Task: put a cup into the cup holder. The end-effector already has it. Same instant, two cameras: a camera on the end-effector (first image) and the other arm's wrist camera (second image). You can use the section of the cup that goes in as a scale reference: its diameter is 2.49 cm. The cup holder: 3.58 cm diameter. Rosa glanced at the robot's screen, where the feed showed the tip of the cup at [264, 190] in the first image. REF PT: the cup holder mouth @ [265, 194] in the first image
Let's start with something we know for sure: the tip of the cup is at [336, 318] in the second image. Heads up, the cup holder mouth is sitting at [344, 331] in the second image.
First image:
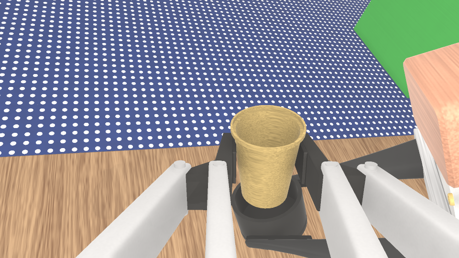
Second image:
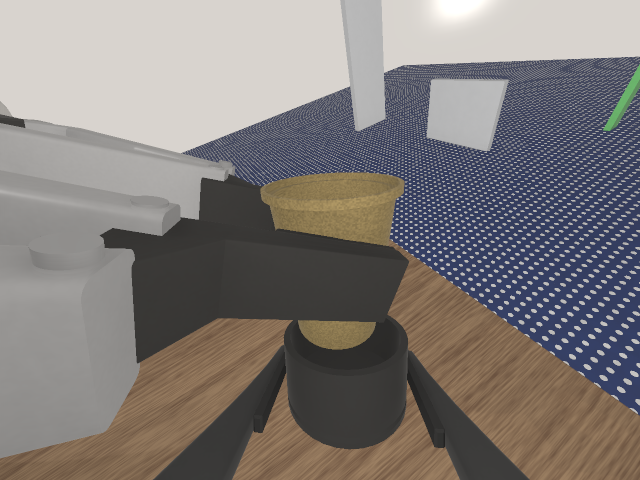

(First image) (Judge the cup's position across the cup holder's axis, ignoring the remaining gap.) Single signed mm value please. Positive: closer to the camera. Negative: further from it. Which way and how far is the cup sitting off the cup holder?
2
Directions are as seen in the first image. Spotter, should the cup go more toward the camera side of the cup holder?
No
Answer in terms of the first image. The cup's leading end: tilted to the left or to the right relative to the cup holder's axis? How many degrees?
left, 13°
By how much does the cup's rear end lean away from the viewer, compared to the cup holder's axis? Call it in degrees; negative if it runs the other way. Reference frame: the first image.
-5
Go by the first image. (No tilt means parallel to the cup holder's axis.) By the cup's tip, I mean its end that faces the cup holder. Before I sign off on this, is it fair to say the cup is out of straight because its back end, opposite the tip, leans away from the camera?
No
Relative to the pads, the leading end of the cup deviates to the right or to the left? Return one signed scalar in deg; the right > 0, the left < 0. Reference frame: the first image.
+1
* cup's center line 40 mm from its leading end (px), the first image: [267, 131]
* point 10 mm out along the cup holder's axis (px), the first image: [262, 181]
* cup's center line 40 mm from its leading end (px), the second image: [331, 197]
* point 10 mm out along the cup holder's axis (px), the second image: [343, 303]
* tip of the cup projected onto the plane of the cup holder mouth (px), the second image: [337, 332]
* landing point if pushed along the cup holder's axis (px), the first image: [266, 197]
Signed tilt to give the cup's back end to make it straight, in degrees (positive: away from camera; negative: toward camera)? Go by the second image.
+14°
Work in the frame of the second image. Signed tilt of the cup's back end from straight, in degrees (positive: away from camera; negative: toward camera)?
-14°
